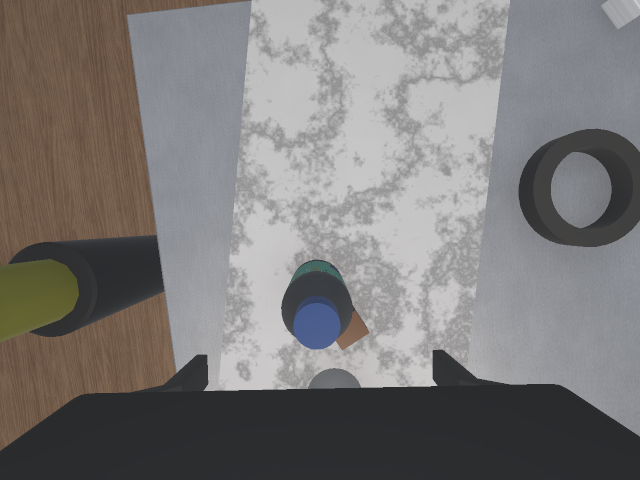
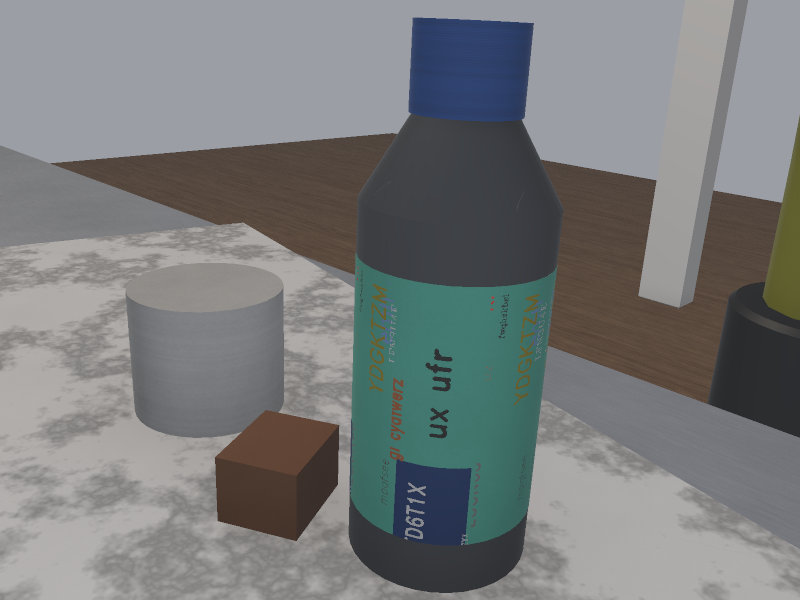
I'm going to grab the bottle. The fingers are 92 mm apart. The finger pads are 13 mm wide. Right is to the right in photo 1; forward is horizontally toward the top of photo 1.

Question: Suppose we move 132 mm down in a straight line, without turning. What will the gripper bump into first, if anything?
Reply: The bottle
